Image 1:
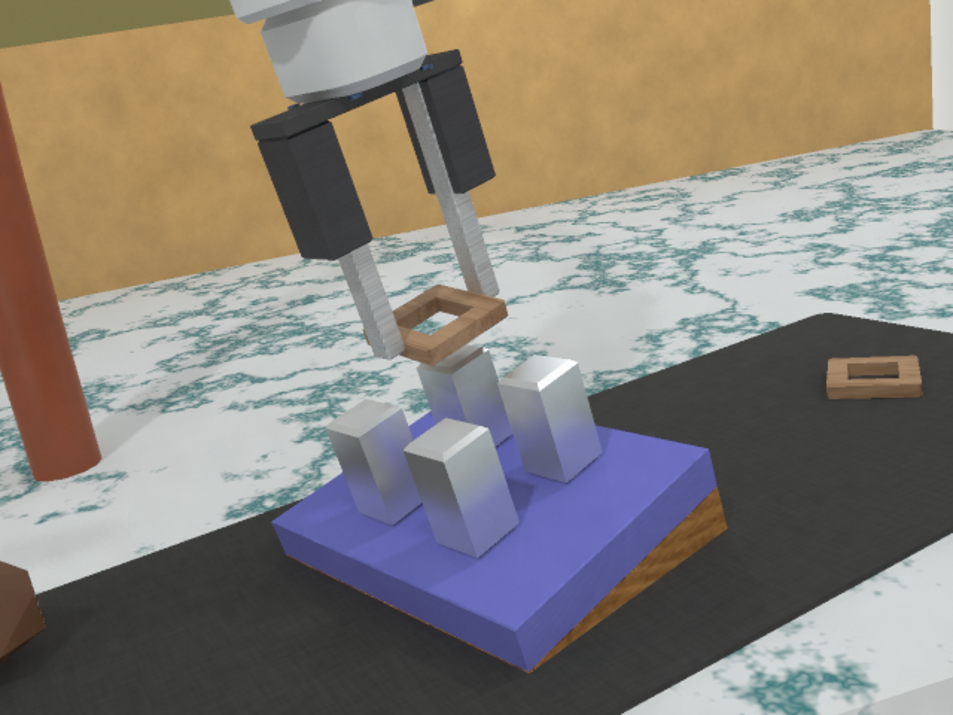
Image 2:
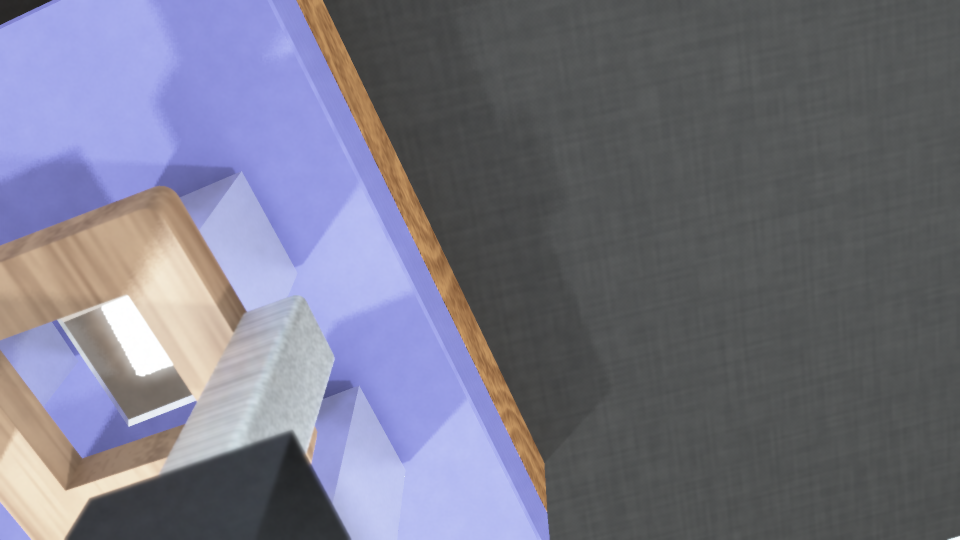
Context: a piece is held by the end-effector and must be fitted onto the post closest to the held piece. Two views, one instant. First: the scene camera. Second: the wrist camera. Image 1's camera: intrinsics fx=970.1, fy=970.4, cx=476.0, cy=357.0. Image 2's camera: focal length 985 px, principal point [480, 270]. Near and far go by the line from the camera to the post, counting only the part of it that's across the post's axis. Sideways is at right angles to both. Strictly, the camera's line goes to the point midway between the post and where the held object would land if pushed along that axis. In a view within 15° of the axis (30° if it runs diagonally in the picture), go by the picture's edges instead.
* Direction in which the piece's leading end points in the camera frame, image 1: [0.23, 0.85, 0.47]
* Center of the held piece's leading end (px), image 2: [110, 368]
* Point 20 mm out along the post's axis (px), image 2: [103, 421]
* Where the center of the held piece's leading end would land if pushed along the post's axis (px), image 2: [136, 331]
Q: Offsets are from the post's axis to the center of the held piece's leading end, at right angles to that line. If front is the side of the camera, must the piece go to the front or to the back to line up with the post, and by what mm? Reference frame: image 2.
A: To the back, 1.9 mm.
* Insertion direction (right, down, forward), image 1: [0.28, 0.88, 0.39]
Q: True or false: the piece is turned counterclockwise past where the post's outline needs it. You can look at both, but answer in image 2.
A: False
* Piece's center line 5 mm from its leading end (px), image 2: [99, 389]
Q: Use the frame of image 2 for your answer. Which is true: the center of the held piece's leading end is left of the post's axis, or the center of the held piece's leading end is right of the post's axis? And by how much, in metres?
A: 0.0032 m left
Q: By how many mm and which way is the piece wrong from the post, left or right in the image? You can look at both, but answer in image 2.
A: 3.2 mm left
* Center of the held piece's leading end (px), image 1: [437, 330]
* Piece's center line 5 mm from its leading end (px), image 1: [434, 319]
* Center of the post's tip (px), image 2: [149, 351]
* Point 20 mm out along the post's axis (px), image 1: [437, 312]
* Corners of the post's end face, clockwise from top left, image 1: [421, 362], [452, 342], [481, 346], [449, 367]
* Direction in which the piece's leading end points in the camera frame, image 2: [-0.01, -0.49, 0.87]
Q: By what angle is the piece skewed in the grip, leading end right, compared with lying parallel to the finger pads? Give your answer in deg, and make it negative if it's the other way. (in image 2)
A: 1.1
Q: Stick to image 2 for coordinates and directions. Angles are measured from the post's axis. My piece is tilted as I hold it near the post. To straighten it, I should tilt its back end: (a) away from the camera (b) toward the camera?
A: b
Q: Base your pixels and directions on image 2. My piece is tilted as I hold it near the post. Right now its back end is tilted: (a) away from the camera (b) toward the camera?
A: a
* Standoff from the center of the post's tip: 0.0114 m
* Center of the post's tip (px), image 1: [451, 354]
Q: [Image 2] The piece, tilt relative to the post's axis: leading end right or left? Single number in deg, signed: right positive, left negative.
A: -4.0
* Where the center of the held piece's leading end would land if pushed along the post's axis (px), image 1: [445, 353]
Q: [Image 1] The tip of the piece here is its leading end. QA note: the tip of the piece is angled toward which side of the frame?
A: Left
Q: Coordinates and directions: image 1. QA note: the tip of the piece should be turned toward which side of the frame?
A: Right
